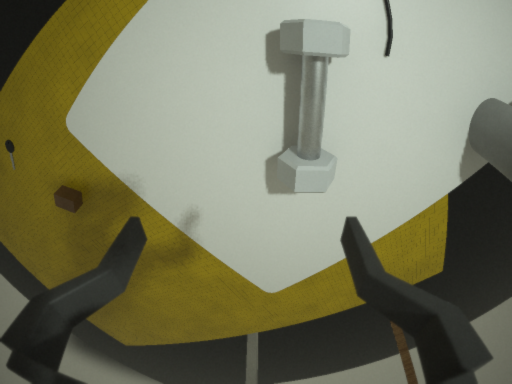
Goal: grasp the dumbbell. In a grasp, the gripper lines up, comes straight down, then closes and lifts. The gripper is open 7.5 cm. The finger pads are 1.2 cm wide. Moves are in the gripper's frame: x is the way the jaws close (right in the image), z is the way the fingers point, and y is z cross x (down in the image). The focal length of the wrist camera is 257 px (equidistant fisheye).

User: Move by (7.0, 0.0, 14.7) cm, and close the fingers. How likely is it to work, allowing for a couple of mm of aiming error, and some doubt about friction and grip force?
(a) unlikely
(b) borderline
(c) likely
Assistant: a

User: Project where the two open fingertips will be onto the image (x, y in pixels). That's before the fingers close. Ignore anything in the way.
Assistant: (289, 113) and (370, 117)

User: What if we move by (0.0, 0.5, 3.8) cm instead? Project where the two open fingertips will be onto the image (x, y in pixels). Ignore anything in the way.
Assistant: (172, 187) and (321, 185)

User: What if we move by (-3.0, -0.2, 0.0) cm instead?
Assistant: (83, 221) and (262, 226)
